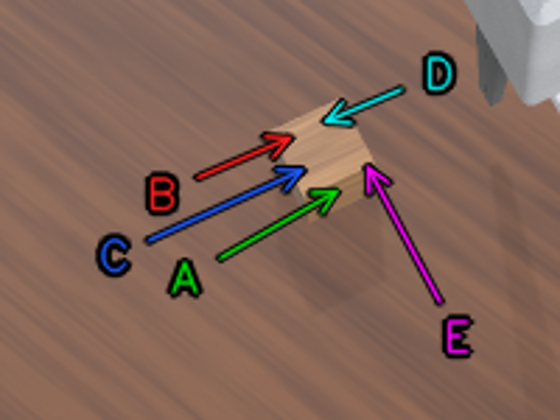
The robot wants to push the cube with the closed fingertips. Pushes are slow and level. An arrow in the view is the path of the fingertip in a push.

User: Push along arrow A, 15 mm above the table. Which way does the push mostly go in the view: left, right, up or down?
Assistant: right

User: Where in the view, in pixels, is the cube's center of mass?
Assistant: (324, 161)

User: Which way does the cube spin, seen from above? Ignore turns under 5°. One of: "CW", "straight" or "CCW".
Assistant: CCW
